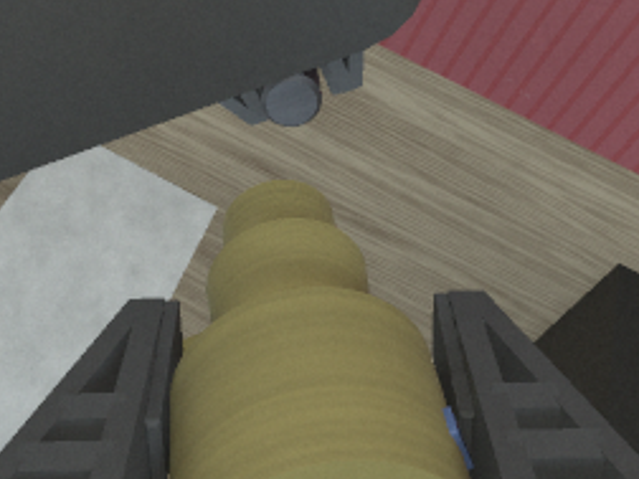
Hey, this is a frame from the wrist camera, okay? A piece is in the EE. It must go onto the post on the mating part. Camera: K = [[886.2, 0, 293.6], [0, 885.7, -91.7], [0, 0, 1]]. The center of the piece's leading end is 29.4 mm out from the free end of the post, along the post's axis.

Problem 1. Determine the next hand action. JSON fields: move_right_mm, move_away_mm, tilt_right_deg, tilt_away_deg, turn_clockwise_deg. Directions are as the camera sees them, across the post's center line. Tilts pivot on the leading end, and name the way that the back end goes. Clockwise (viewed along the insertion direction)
{"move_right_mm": 3.1, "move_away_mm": 0.3, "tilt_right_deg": -4, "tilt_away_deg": -2, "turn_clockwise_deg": 0}
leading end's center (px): (278, 224)
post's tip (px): (291, 103)
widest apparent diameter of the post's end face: 51 px
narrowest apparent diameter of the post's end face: 44 px
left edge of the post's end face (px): (266, 105)
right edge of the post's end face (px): (317, 101)
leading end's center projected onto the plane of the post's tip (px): (272, 103)
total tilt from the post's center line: 4°
